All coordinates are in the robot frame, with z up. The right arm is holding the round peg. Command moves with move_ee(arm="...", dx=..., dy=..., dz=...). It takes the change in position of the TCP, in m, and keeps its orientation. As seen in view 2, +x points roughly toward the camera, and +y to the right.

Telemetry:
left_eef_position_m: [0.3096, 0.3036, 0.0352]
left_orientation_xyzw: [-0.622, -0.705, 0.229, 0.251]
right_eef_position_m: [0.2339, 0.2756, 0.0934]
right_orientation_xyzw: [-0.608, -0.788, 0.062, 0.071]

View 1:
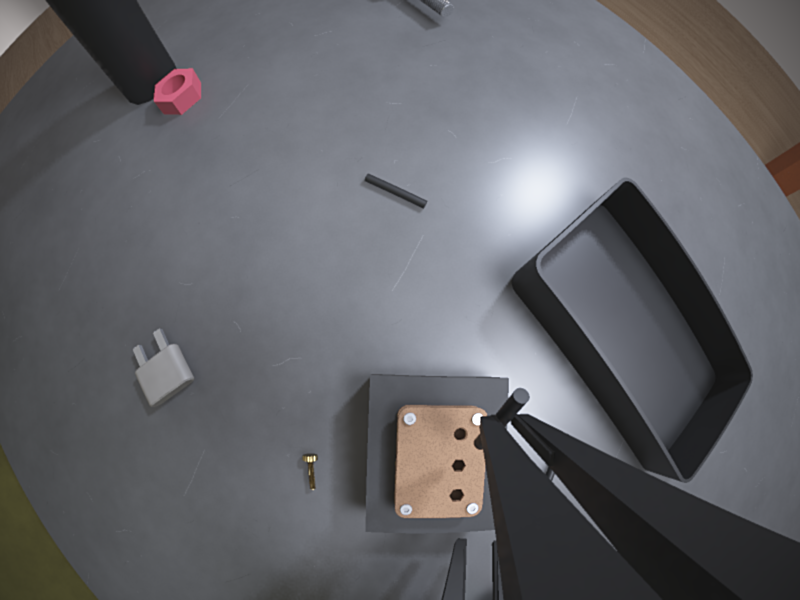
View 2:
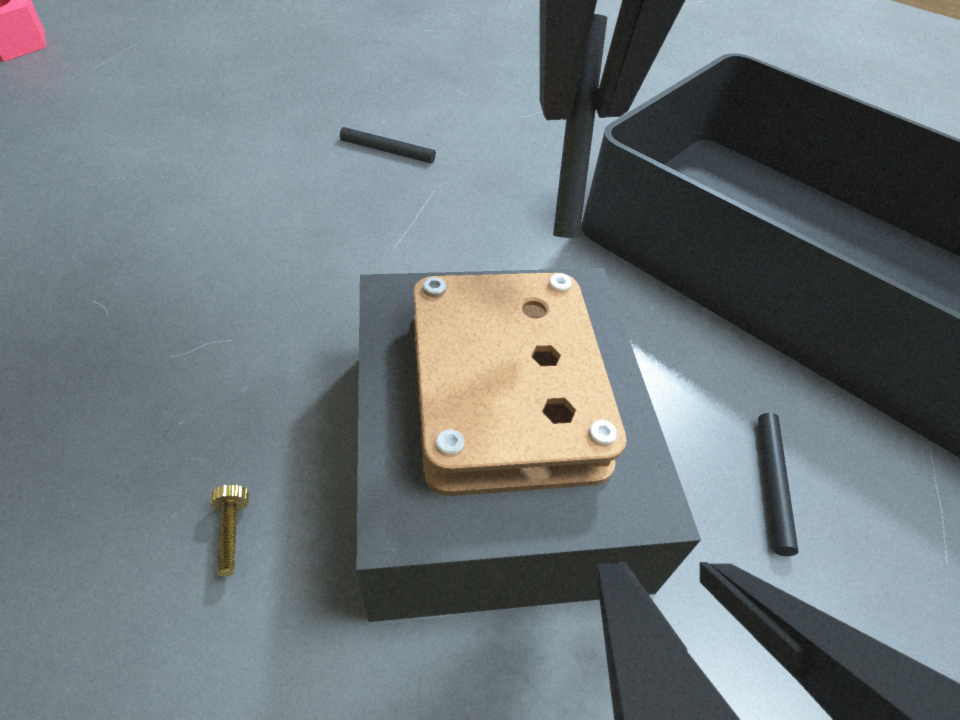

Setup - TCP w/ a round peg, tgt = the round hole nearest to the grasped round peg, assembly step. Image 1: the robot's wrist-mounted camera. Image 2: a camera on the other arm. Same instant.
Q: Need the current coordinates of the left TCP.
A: [0.3096, 0.3036, 0.0352]

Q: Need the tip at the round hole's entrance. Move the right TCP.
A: move_ee(arm="right", dx=0.0009, dy=-0.0040, dz=-0.0232)

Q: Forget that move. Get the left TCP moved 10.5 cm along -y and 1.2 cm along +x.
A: move_ee(arm="left", dx=0.0120, dy=-0.1050, dz=0.0000)
